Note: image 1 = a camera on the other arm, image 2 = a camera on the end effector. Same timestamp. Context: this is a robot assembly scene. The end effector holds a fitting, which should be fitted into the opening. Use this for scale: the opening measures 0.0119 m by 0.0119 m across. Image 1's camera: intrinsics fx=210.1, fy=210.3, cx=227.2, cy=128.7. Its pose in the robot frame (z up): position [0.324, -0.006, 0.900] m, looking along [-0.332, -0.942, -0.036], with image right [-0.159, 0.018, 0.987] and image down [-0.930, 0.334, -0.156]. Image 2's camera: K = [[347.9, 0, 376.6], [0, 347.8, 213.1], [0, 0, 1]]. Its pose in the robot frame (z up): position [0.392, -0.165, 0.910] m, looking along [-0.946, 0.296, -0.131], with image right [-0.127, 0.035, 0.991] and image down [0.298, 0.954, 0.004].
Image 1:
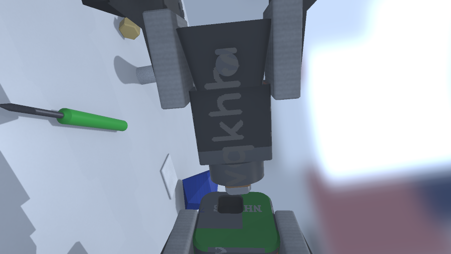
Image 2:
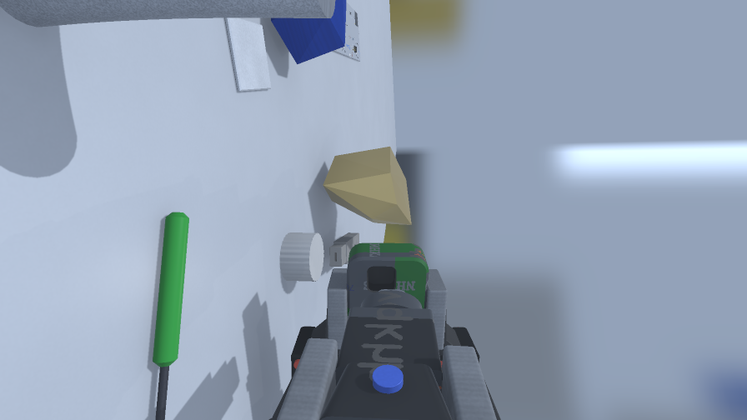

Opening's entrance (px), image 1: (230, 203)
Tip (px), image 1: (238, 188)
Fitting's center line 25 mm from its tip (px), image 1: (233, 137)
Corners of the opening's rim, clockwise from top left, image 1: (219, 195), (241, 195), (242, 212), (217, 212)
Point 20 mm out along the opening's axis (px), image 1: (229, 168)
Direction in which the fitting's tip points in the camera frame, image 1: [0.09, 0.94, 0.33]
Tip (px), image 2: (391, 299)
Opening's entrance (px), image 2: (381, 279)
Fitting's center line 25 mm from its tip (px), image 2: (390, 338)
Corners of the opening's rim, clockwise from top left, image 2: (368, 267), (395, 267), (394, 291), (367, 291)
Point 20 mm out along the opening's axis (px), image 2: (382, 305)
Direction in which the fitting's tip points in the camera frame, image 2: [0.06, -0.30, 0.95]
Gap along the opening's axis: 11.5 mm
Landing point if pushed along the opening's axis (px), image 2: (390, 285)
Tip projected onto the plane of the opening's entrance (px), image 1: (238, 207)
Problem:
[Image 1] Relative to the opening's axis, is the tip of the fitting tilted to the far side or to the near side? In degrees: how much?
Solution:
Near side, 2 degrees
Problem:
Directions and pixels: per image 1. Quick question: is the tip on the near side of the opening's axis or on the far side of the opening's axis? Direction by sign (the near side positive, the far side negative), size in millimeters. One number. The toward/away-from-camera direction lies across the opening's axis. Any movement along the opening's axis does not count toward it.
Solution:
2.8
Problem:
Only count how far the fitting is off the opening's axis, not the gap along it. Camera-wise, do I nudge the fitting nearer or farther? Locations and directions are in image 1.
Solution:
farther
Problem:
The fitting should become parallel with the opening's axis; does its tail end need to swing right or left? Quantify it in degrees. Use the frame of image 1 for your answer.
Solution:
Right, 4 degrees
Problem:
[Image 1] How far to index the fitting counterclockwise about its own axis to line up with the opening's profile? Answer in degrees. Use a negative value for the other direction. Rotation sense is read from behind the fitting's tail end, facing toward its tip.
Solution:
-1
